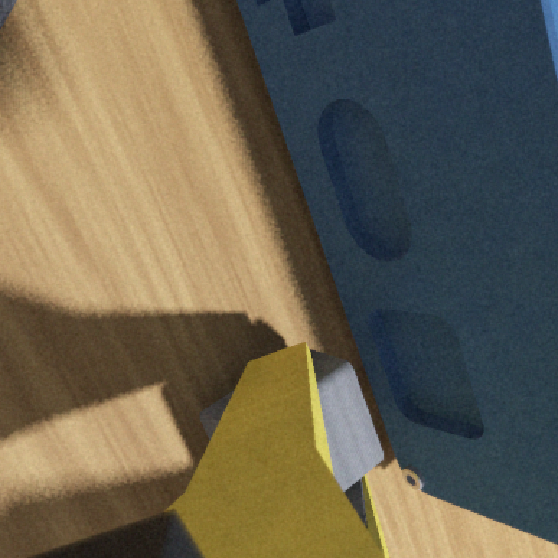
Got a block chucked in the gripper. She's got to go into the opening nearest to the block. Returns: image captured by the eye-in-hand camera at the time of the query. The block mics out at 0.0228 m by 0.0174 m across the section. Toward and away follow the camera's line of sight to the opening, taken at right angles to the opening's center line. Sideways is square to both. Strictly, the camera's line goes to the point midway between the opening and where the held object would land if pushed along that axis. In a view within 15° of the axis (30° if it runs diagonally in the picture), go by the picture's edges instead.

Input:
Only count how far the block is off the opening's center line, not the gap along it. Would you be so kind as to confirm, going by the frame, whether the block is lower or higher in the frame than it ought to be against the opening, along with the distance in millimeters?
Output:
Higher, 6 mm
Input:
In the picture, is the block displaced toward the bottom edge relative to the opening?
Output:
No
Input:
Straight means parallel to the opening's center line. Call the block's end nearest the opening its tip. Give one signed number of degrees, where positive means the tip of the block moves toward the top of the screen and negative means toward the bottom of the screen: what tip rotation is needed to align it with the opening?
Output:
3
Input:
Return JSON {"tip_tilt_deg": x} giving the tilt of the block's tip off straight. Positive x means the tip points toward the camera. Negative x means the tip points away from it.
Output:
{"tip_tilt_deg": 4}
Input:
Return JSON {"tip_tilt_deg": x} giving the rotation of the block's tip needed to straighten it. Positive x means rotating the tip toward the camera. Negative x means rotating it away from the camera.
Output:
{"tip_tilt_deg": -4}
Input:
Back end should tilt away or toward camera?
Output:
toward
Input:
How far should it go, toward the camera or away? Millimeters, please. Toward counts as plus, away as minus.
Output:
+8 mm
